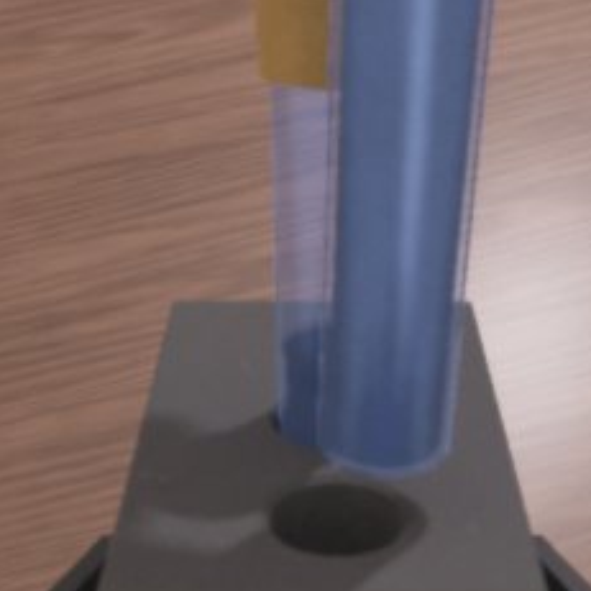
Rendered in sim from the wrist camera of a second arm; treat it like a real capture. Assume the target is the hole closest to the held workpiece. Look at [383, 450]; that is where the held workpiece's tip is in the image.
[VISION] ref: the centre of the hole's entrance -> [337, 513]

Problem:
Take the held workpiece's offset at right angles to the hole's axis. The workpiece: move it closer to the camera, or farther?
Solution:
Closer

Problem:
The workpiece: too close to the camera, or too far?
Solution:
Too far

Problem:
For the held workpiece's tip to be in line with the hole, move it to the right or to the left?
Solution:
Left

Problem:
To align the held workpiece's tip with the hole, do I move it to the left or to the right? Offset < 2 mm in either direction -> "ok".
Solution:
Left

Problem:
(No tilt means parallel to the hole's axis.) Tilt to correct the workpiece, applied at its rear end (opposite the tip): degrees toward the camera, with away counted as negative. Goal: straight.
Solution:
2°

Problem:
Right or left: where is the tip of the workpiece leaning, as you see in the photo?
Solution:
left

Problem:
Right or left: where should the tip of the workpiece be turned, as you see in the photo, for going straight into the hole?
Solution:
right

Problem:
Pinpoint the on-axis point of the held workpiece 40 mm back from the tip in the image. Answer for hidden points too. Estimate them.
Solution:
[409, 51]

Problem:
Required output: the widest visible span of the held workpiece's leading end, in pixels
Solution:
118 px

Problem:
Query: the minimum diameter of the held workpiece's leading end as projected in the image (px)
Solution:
54 px

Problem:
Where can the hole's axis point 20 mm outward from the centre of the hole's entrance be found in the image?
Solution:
[338, 347]

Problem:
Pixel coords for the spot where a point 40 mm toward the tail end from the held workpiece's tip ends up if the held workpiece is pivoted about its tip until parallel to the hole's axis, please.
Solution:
[397, 54]

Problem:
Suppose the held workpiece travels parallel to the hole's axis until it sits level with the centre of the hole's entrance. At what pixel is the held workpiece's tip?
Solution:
[381, 508]

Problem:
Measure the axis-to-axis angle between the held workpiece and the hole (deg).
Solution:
3°
